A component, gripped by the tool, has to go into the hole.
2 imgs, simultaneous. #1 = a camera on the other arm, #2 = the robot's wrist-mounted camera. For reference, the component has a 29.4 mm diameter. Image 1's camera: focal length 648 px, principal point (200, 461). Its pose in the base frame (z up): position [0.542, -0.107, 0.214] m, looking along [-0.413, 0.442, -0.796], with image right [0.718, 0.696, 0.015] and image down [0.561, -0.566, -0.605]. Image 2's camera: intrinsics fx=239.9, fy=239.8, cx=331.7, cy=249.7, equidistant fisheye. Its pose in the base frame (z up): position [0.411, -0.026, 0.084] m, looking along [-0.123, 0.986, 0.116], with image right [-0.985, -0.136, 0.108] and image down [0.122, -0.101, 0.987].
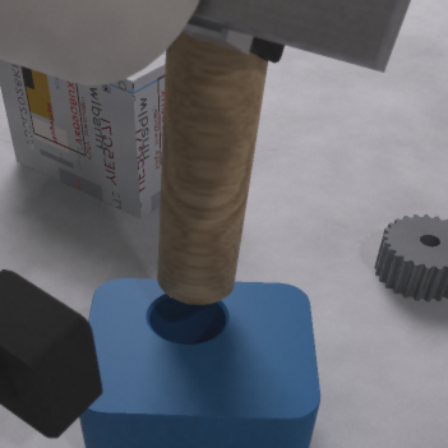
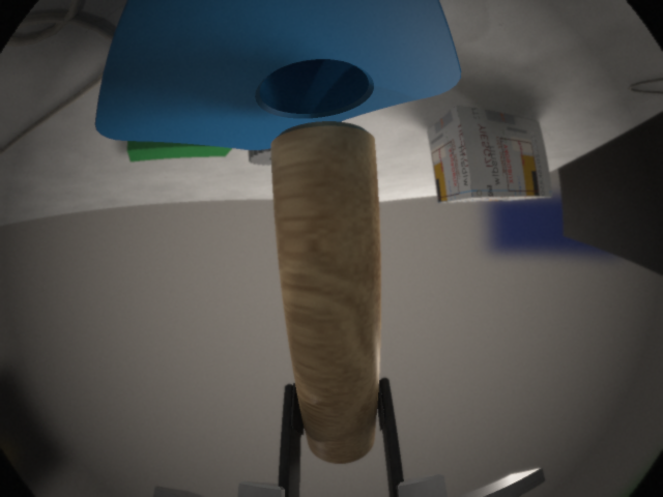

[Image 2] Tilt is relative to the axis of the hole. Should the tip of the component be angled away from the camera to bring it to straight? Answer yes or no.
yes

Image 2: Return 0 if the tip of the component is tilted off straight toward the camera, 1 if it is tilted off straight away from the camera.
0

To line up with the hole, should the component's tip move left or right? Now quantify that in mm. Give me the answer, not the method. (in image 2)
Left, 0.8 mm

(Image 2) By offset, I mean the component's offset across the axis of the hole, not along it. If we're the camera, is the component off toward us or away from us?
away from us

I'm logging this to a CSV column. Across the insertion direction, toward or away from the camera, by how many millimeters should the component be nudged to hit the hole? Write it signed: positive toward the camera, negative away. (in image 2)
5.9

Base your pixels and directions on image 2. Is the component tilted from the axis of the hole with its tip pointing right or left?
Right

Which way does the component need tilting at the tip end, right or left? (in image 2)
Left
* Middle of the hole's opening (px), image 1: (187, 315)
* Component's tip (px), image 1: (195, 283)
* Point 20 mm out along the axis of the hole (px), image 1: (187, 272)
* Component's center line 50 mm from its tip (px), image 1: (207, 154)
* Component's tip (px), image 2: (322, 137)
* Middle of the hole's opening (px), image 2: (314, 94)
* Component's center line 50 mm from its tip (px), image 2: (332, 306)
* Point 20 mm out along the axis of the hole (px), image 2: (322, 160)
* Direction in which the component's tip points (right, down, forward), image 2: [-0.06, -0.98, -0.16]
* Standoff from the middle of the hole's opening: 11.2 mm
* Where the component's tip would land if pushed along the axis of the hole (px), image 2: (318, 103)
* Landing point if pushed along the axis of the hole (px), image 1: (195, 307)
